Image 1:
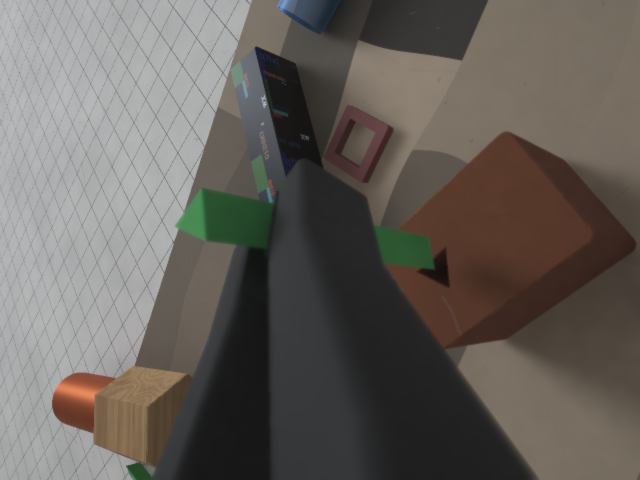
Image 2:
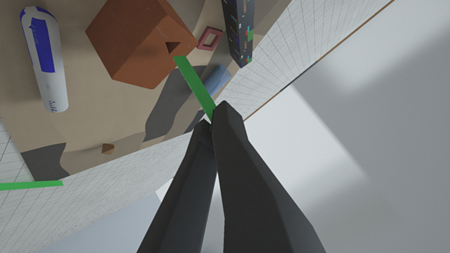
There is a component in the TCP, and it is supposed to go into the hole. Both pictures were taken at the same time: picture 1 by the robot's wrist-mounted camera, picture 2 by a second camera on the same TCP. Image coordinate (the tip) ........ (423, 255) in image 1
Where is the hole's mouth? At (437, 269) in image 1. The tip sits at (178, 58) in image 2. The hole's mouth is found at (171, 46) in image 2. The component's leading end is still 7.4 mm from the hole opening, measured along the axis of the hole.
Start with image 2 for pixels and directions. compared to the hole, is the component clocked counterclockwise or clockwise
counterclockwise

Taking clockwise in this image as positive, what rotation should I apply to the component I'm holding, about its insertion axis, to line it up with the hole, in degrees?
+5.6°

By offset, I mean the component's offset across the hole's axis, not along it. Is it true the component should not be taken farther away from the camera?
Yes

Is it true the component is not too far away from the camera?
No

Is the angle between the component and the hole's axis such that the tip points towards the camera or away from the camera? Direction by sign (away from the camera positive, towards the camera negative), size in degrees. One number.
-0.8

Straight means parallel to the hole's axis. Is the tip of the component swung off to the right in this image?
Yes.

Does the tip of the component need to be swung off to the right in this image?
No.
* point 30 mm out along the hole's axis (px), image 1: (374, 266)
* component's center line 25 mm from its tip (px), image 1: (372, 247)
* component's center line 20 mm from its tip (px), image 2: (192, 82)
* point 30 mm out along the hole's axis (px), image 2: (196, 81)
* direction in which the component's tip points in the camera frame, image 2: [-0.51, -0.84, 0.19]
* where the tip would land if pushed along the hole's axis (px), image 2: (172, 50)
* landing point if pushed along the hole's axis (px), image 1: (437, 256)

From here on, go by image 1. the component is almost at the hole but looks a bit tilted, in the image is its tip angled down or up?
its tip is angled down.
